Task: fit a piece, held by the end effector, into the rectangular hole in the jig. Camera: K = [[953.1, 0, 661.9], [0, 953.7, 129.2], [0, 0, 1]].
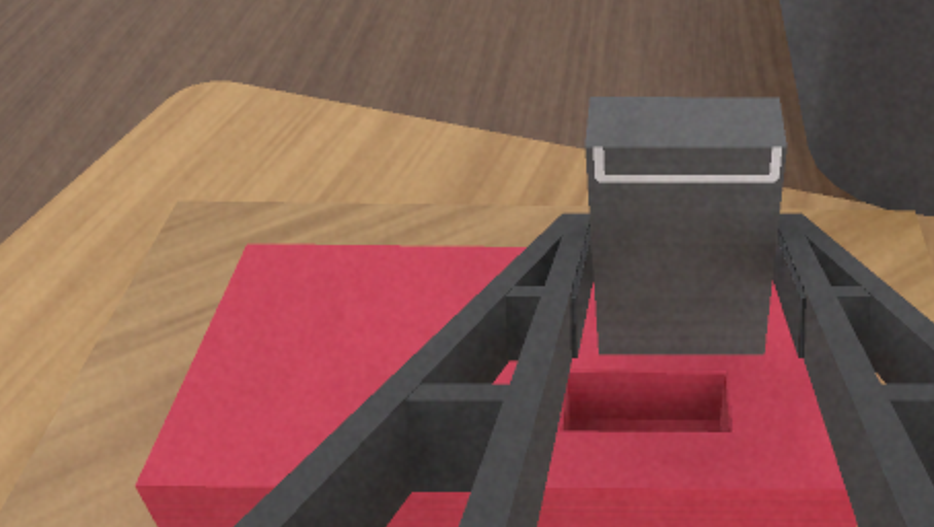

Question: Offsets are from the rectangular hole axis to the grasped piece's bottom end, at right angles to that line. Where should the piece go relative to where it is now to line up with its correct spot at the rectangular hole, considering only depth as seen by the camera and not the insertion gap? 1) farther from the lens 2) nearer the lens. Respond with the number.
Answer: 2
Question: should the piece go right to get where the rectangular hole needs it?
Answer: no
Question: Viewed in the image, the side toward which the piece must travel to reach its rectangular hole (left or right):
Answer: Left
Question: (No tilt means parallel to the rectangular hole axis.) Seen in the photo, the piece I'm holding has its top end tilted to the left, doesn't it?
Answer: Yes
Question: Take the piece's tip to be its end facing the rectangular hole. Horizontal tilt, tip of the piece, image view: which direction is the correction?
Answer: Left
